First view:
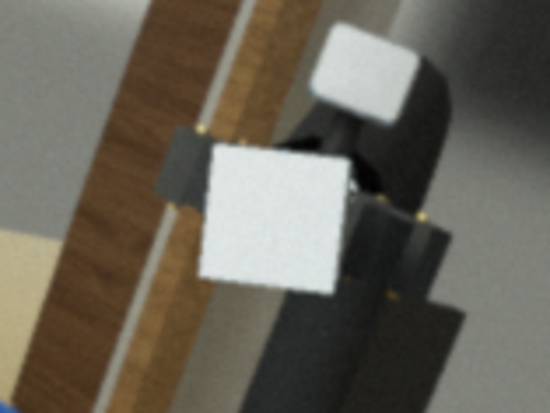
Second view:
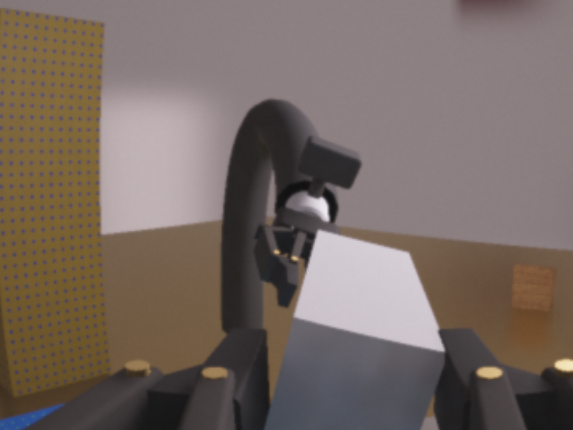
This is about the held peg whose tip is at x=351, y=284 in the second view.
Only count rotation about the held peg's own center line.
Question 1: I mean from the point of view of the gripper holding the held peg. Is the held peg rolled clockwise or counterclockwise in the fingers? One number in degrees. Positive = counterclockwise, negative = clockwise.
-14.8

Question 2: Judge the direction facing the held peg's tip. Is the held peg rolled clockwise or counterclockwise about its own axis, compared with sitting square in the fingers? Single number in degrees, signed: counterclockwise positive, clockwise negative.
+14.8
